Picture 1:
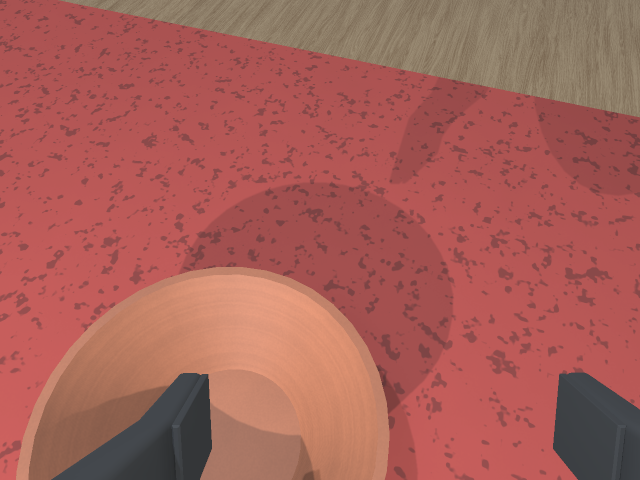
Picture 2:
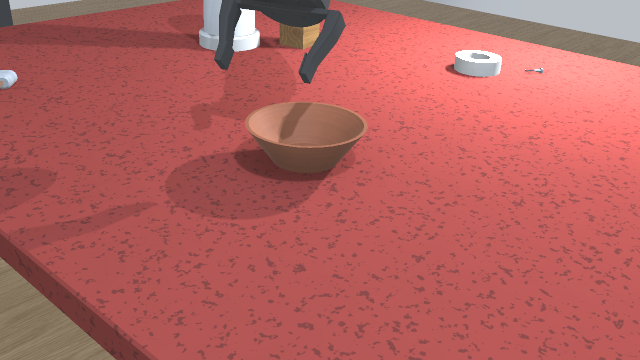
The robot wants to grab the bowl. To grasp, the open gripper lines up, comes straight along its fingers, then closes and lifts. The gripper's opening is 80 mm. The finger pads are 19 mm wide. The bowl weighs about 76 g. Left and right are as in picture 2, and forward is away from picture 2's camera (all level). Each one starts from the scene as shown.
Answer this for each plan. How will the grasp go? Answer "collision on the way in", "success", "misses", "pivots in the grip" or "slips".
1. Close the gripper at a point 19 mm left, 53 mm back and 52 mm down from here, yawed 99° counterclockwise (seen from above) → collision on the way in
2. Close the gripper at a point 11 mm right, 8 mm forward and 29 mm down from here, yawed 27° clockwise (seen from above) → misses
